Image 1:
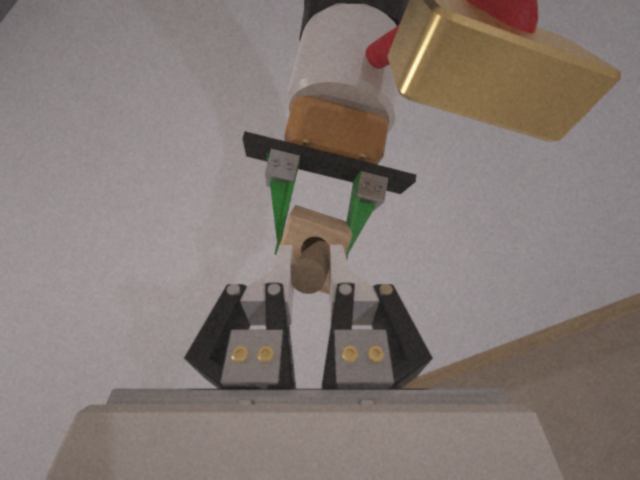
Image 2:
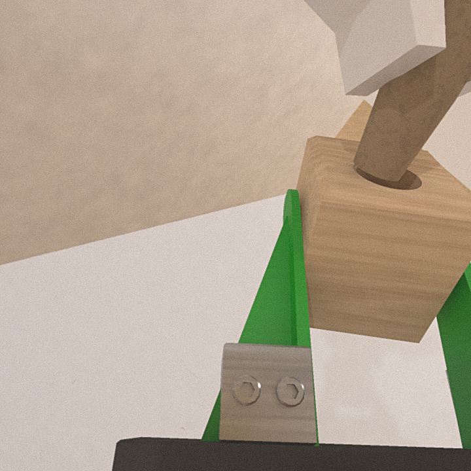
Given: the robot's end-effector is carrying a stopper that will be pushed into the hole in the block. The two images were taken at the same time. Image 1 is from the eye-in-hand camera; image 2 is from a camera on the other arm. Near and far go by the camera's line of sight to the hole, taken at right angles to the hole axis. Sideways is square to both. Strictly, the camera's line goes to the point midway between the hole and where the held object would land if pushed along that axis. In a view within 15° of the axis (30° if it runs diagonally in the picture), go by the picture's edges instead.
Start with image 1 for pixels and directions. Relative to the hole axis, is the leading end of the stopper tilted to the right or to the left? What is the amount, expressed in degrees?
9.6 deg right
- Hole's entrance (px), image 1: (314, 250)
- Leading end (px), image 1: (321, 251)
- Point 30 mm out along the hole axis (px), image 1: (313, 269)
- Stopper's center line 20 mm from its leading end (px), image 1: (314, 263)
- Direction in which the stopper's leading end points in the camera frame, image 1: [0.17, -0.24, 0.96]
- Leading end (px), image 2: (376, 169)
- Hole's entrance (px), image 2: (387, 174)
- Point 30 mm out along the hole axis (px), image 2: (445, 25)
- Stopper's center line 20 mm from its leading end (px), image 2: (423, 78)
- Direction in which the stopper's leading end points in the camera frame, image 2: [-0.27, 0.81, 0.52]
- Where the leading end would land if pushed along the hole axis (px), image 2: (374, 173)
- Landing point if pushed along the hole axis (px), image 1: (321, 250)
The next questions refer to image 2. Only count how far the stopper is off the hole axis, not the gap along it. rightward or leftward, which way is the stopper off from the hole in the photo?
leftward
